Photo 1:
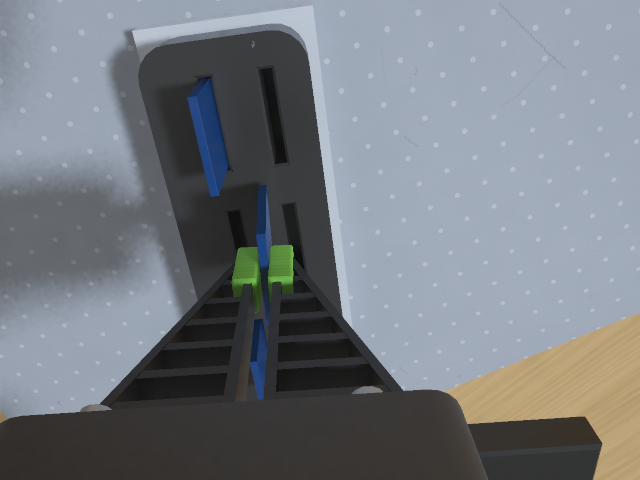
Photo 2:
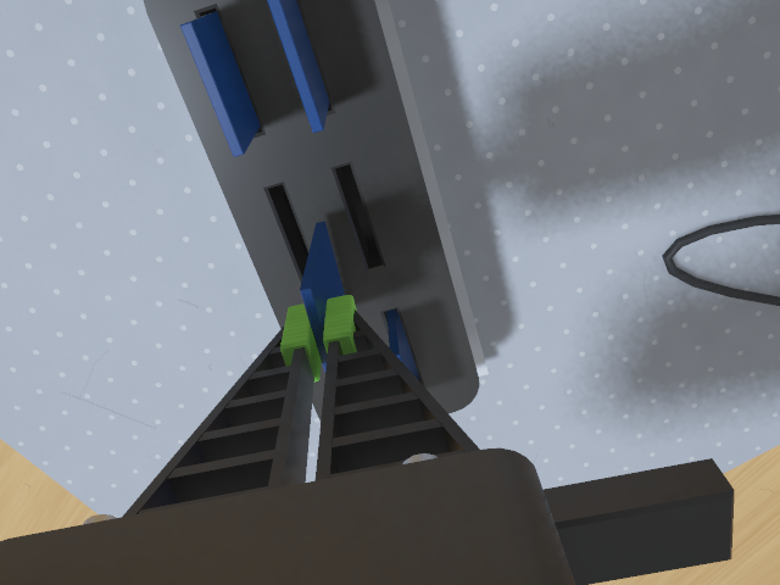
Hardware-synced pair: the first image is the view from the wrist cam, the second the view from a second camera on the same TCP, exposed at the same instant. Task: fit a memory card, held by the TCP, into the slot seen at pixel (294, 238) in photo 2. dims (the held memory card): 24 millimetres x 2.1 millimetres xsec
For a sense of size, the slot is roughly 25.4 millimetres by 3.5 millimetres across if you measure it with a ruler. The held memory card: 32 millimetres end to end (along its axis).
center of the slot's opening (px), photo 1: [294, 244]
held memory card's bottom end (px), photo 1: [266, 225]
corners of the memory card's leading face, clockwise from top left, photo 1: [258, 185], [266, 184], [273, 262], [266, 263]
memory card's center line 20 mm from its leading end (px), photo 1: [266, 257]
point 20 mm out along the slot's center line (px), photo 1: [294, 279]
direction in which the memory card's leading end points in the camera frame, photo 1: [-0.08, -0.43, 0.90]
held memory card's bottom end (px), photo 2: [333, 269]
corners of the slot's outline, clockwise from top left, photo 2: [267, 189], [282, 185], [319, 284], [305, 287]
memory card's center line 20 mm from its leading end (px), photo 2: [326, 312]
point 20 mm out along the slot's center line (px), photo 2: [286, 276]
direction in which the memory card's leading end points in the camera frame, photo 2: [0.00, -0.48, 0.88]
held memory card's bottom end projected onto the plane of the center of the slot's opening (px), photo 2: [334, 263]
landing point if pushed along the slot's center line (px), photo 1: [266, 220]

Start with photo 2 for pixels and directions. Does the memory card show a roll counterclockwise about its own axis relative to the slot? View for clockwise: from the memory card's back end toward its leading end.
no

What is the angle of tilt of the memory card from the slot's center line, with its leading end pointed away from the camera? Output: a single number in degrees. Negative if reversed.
-2

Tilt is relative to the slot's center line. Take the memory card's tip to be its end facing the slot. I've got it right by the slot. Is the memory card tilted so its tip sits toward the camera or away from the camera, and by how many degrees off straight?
Tip toward the camera, 2°

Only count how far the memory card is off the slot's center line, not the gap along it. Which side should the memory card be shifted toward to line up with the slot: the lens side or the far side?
the lens side

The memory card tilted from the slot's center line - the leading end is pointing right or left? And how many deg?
2° right
